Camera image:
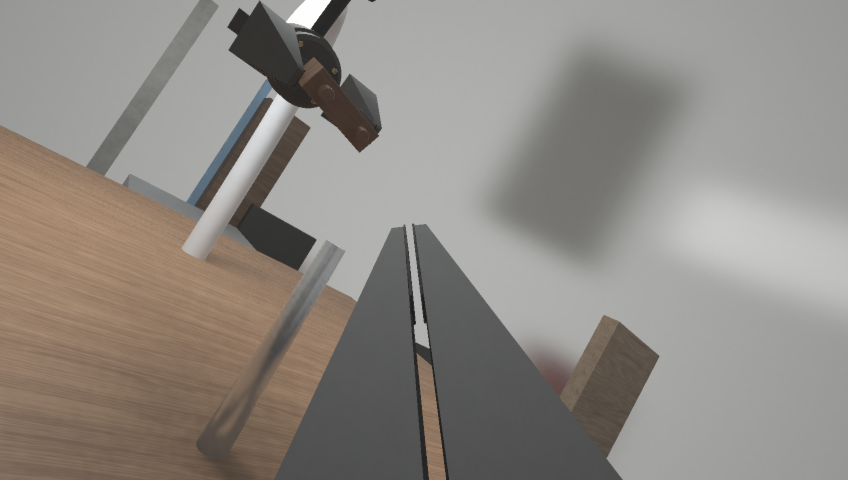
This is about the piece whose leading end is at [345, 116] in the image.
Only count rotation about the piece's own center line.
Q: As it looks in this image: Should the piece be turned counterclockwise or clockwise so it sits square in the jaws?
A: Counterclockwise
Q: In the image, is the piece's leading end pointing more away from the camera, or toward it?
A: Toward
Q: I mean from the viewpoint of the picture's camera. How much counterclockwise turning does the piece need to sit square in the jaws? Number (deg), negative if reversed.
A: 14
